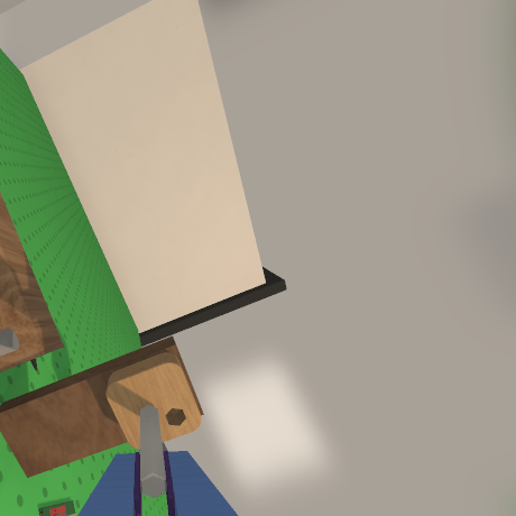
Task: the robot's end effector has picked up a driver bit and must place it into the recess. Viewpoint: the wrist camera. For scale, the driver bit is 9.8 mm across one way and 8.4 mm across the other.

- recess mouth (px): (175, 417)
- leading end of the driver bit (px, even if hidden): (149, 413)
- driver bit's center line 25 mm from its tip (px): (150, 442)
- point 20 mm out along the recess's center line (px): (180, 441)
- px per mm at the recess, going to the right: 2.1
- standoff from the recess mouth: 1.1 mm
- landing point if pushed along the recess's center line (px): (149, 412)
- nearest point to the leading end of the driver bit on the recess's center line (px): (175, 418)
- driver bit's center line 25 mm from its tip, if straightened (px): (151, 443)

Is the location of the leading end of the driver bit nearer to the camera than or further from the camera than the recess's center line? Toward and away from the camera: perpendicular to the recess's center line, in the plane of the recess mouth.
nearer

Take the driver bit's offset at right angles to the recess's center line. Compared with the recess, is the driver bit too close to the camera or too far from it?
Too close

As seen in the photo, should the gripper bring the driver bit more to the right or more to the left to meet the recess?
It should bring it more to the right.

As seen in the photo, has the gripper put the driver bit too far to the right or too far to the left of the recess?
It has put it too far to the left.

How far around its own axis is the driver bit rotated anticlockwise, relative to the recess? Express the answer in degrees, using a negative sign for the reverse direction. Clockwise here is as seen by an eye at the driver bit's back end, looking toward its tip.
-19

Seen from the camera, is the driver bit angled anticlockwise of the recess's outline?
No
